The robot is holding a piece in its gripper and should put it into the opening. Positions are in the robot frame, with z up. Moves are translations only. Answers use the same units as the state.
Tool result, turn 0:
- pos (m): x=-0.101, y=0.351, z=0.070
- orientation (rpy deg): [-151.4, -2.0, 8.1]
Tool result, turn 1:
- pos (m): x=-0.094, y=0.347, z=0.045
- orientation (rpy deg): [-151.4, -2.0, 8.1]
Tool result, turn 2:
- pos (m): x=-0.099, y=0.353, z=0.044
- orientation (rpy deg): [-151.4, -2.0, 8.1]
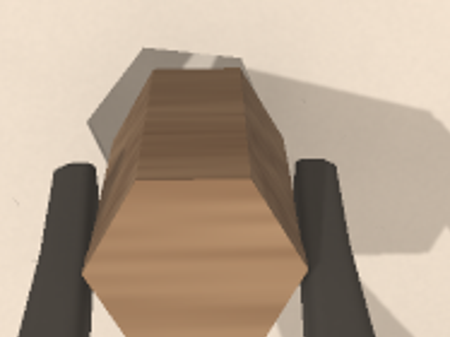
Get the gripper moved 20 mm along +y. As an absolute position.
x=-0.099, y=0.373, z=0.044
